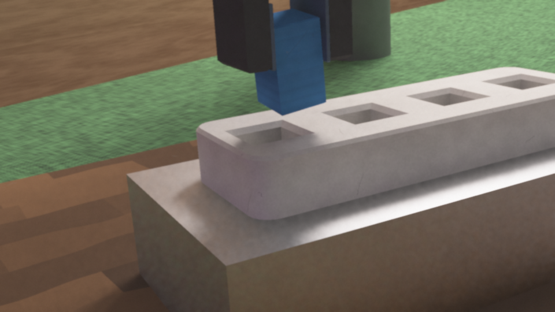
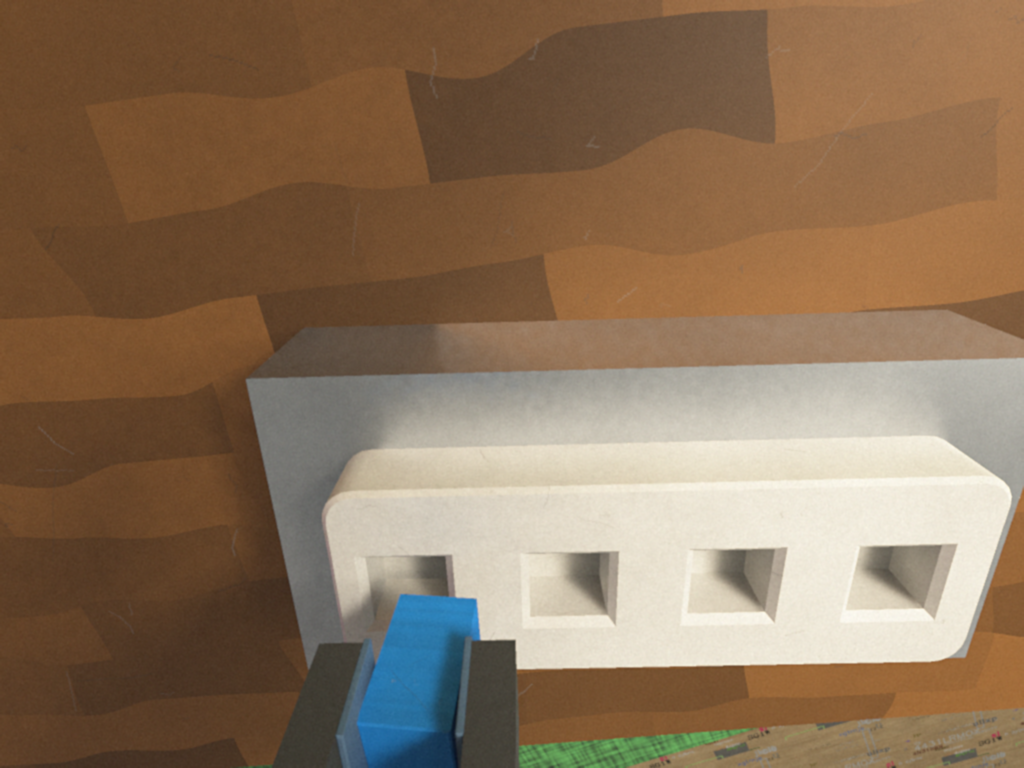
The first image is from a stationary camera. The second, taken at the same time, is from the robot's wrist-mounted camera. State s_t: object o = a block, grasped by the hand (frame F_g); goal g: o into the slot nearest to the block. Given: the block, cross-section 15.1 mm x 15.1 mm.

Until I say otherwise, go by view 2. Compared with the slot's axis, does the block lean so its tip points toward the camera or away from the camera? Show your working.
Tip at [442, 621]
20 mm back along its center line: [417, 720]
If it were straight, that would be at [428, 712]
The difference has a component of 10.9 px away from the camera
At about 4.24 px/mm, that's 10.9 / 4.24 = 2.6 mm
Its rear end leans asin(2.6 / 20) = 7° that way, so its tip points toward the camera
Final answer: toward
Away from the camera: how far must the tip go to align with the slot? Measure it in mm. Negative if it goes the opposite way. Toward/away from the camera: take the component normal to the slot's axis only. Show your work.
View 2: tip at [442, 621], slot at [407, 594]
View 1: tip at [291, 102], slot at [268, 131]
Let g be the gap along the axis, d the offset away from view 2's camera, and s the offset to the right in view 2
s ≈ 8.0 mm
In view 2 it looks 3.7 mm out along the axis: 0.68 g + 0.73 d - 0.03 s = 3.7
In view 1 it looks 8.3 mm out along the axis: 0.96 g - 0.26 d + 0.06 s = 8.3
Solving: g = 7.7 mm, d = -1.7 mm
Final answer: +1.7
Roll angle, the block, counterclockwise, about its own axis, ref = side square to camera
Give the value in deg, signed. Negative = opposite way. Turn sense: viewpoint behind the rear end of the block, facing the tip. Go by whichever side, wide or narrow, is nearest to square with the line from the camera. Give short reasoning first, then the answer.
Across its tip, its midline runs from [405, 619] to [479, 624]
Square to the camera, that would run from [405, 612] to [479, 630]
So it's rolled about 15° counterclockwise
Final answer: +15
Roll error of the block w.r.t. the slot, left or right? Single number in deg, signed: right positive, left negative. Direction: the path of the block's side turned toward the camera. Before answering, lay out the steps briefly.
Across its tip, its midline runs from [405, 619] to [479, 624]
Matched to the slot, that would run from [405, 619] to [479, 624]
So it's rolled about 0°
Final answer: 0
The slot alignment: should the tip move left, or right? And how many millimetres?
left, 8.0 mm
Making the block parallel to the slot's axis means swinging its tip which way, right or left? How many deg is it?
left, 4°
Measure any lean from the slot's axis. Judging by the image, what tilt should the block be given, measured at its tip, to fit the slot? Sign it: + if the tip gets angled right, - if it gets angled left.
-4°
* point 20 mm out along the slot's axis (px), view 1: [264, 65]
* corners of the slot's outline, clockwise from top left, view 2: [363, 563], [444, 561], [450, 624], [373, 625]
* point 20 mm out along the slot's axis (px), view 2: [388, 673]
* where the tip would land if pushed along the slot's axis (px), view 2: [446, 594]
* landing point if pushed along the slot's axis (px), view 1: [293, 127]
